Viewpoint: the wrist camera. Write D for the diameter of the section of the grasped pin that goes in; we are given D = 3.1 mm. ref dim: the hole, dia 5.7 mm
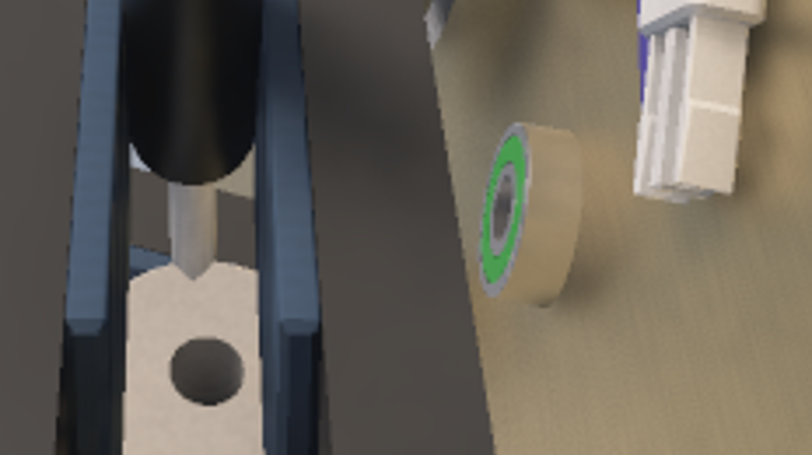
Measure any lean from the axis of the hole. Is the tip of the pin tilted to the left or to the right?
The tip is tilted to the right.
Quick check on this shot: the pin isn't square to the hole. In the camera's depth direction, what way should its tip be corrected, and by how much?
Toward the camera, 9°
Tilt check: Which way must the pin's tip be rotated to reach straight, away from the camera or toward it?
The tip must be rotated 9° toward the camera.
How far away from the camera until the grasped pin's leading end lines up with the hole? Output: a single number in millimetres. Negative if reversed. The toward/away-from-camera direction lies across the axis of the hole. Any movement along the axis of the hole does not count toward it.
-2
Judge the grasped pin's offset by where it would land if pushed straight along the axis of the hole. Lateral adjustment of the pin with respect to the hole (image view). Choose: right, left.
Right
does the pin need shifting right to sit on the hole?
yes
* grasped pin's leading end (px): [192, 278]
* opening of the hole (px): [206, 371]
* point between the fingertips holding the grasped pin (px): [192, 52]
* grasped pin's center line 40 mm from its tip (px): [192, 20]
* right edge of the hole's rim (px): [244, 375]
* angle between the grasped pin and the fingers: 62°
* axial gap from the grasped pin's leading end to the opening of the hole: 10 mm
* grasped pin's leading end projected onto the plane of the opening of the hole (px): [186, 346]
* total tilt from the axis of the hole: 9°
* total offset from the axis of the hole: 3 mm
